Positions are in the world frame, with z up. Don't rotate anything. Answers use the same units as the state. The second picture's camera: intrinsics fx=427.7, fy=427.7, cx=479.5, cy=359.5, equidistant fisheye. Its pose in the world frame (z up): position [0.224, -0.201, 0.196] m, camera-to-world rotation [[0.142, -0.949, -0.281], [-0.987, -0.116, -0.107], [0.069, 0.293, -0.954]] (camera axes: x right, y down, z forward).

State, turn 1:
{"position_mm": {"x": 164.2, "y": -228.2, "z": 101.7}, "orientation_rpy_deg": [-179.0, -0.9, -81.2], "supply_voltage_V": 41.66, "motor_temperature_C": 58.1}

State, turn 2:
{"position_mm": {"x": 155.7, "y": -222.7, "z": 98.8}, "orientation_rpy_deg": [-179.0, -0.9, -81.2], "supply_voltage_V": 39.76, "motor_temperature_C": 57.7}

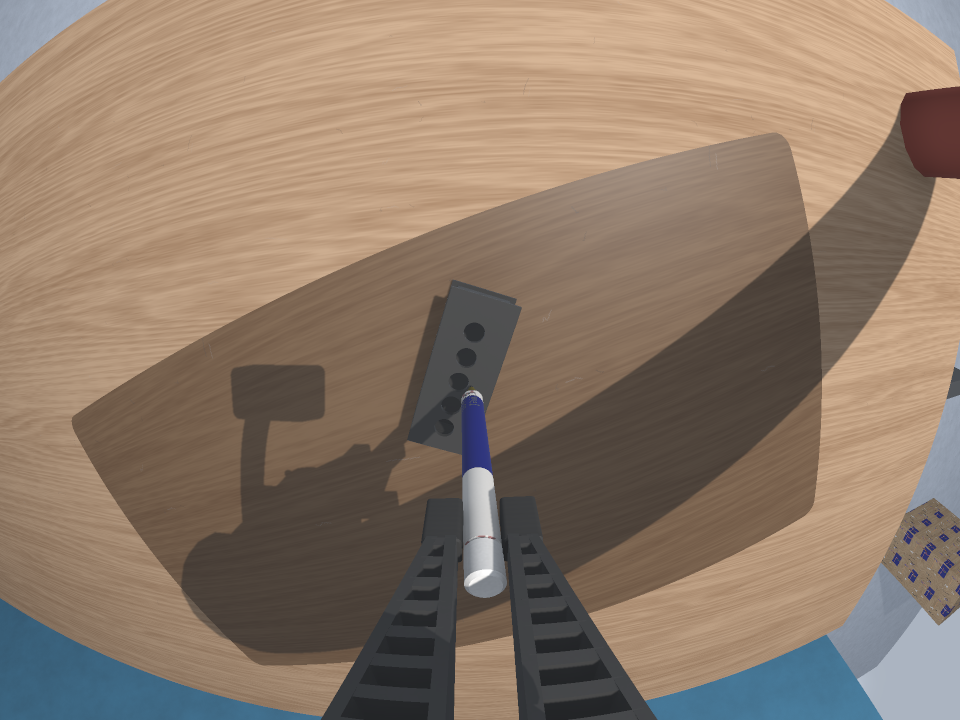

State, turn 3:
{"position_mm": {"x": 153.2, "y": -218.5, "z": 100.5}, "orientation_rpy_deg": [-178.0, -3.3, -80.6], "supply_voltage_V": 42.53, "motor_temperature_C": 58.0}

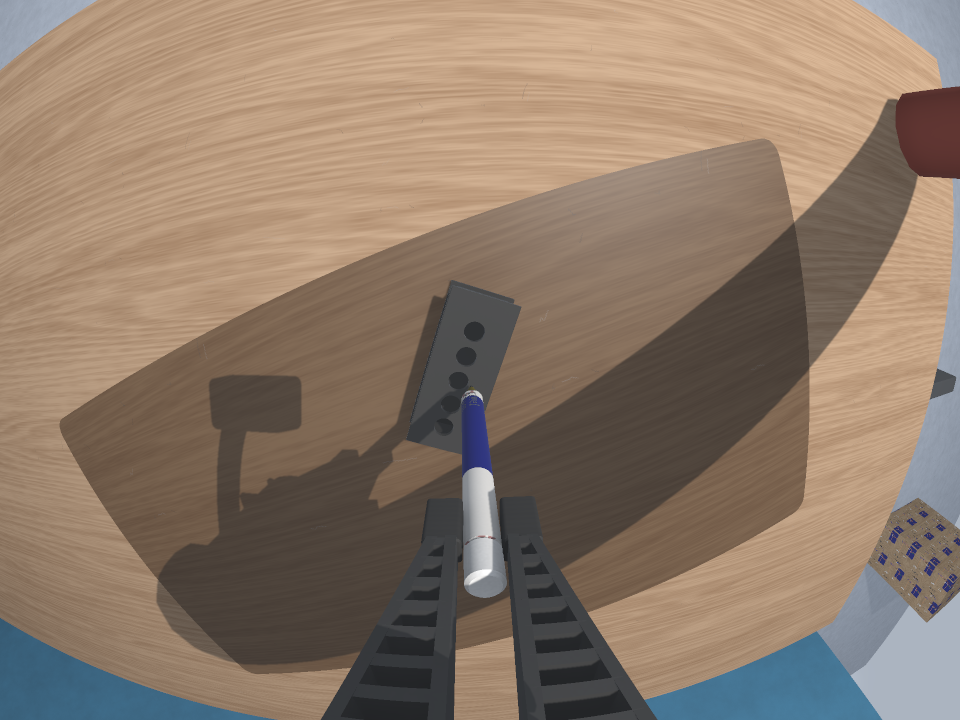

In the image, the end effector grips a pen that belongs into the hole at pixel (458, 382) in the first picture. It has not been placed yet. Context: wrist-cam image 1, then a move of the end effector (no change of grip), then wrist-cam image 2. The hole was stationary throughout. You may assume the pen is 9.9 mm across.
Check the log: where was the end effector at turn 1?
{"x": 164.2, "y": -228.2, "z": 101.7}
